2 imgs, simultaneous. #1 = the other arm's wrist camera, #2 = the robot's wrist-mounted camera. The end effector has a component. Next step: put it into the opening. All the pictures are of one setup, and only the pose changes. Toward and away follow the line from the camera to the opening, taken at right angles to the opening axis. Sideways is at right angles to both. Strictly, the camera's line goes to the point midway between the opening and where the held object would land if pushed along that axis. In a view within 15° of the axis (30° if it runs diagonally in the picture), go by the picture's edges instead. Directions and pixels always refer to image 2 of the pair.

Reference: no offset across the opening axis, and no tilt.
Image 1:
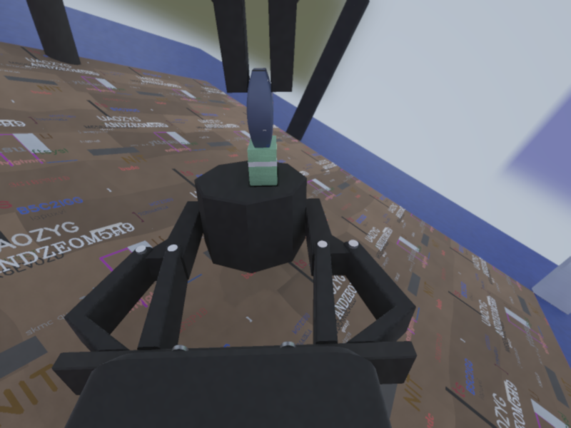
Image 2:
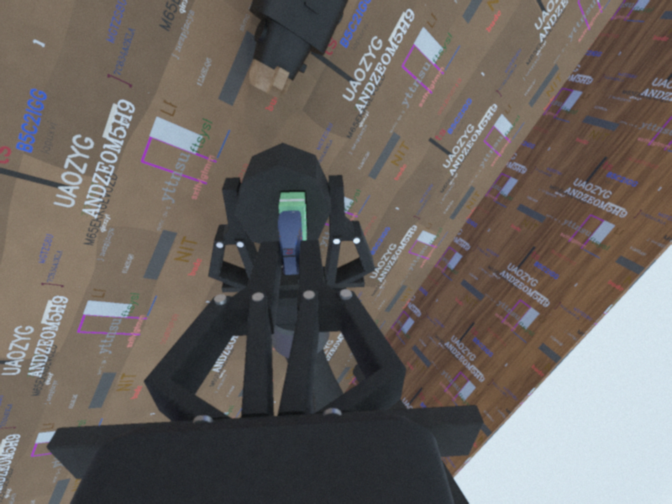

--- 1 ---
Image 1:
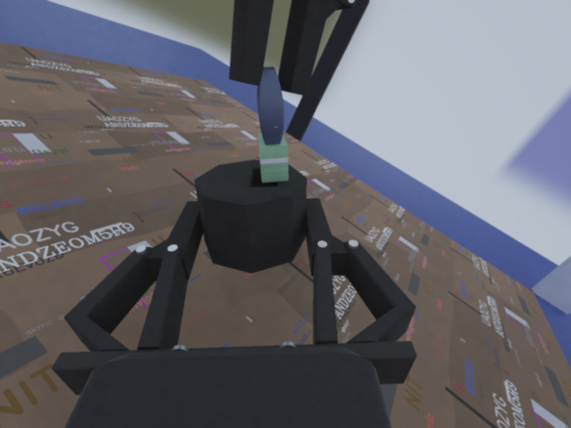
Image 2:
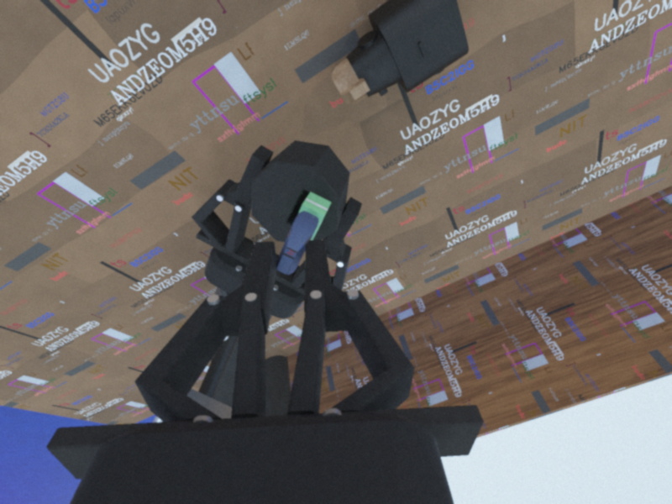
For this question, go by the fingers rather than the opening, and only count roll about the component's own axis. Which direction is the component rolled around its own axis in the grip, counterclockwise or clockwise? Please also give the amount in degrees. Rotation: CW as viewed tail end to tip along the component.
24° clockwise

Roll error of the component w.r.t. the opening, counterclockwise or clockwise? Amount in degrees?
4° counterclockwise

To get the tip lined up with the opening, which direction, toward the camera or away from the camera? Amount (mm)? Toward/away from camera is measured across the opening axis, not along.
2.8 mm away

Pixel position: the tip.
(313, 213)

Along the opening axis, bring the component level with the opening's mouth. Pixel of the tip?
(313, 212)

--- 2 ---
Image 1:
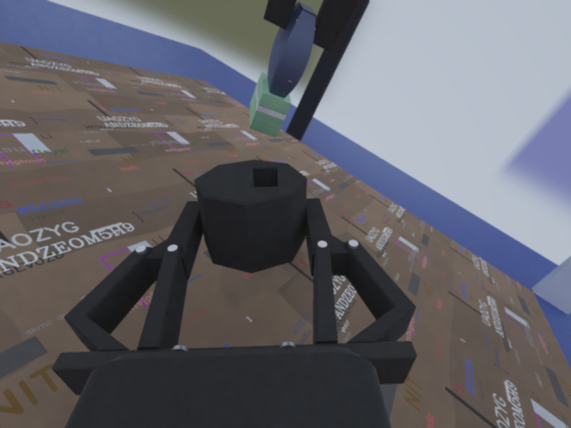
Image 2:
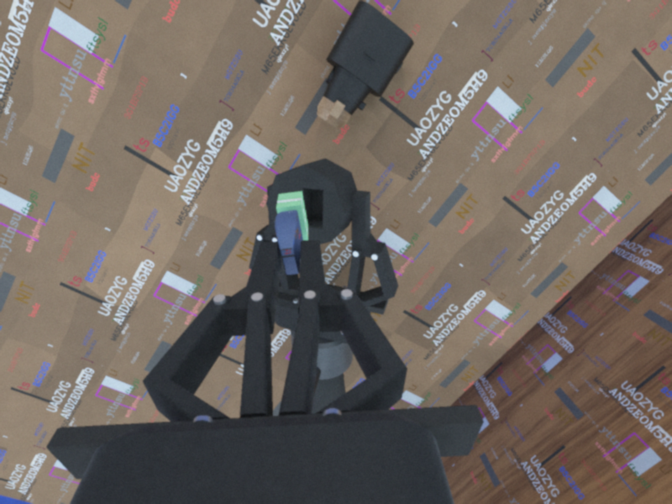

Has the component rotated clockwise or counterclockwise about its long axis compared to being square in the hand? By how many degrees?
6° counterclockwise

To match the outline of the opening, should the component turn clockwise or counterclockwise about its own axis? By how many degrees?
6° clockwise

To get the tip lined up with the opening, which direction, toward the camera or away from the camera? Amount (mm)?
2.9 mm away

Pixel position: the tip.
(294, 210)

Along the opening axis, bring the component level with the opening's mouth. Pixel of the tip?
(312, 200)
